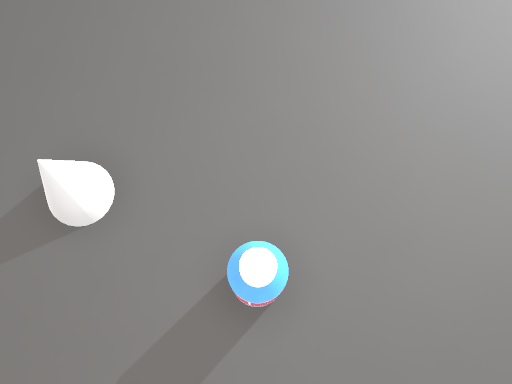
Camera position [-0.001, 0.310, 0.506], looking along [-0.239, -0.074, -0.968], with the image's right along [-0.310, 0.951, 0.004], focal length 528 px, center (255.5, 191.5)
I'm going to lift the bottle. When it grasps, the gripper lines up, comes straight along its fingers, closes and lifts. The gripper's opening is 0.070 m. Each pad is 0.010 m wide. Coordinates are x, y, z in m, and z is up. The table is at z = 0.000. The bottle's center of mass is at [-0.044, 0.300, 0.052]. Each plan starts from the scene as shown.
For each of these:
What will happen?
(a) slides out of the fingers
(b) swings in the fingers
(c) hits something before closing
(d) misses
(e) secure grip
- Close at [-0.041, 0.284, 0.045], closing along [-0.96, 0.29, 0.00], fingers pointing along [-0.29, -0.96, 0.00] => e
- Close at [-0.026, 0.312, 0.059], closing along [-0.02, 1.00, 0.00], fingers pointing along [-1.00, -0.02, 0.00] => a
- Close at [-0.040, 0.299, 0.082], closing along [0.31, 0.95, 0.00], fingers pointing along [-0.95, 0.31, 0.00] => e
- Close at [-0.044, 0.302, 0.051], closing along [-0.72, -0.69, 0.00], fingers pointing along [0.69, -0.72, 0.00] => e
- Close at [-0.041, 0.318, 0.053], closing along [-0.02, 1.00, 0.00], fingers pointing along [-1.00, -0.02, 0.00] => c
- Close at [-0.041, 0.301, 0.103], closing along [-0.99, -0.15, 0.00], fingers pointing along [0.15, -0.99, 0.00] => e
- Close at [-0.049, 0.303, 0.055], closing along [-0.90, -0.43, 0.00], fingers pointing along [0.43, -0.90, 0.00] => e
